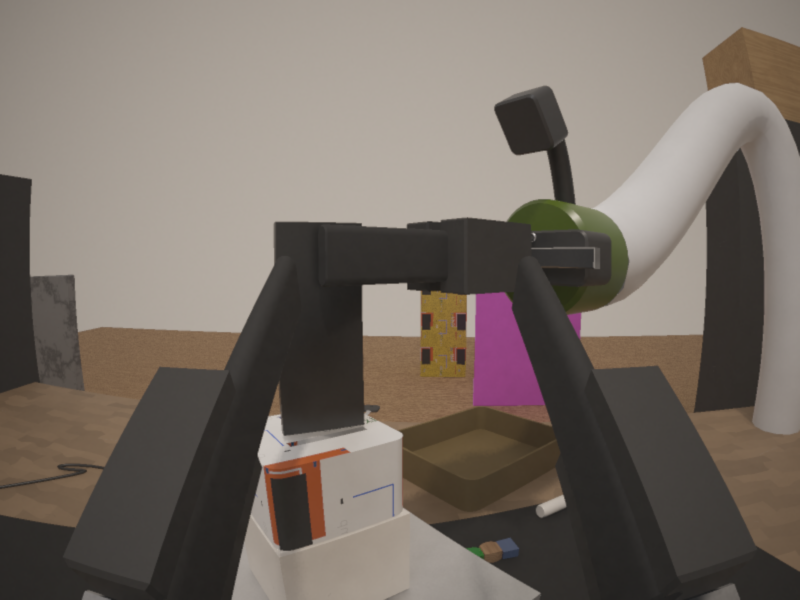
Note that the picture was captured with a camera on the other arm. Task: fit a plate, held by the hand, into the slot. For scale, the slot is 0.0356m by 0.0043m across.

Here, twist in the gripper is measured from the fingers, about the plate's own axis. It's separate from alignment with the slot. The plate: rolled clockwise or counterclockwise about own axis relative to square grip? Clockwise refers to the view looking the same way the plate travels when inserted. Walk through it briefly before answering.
Across its tip, its midline runs from (282, 434) to (363, 423)
Square in the fingers, that would run from (285, 437) to (359, 421)
So it's rolled about 11° clockwise
Answer: clockwise

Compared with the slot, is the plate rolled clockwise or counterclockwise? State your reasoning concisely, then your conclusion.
Across its tip, its midline runs from (282, 434) to (363, 423)
Matched to the slot, that would run from (284, 437) to (360, 421)
So it's rolled about 10° clockwise
Answer: clockwise
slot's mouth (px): (328, 436)
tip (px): (324, 429)
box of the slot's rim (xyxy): [286, 426, 367, 447]
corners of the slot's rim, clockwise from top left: (286, 443), (362, 426), (367, 429), (290, 447)
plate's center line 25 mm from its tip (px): (321, 370)
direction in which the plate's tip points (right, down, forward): [0.00, 1.00, 0.09]
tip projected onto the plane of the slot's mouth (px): (324, 434)
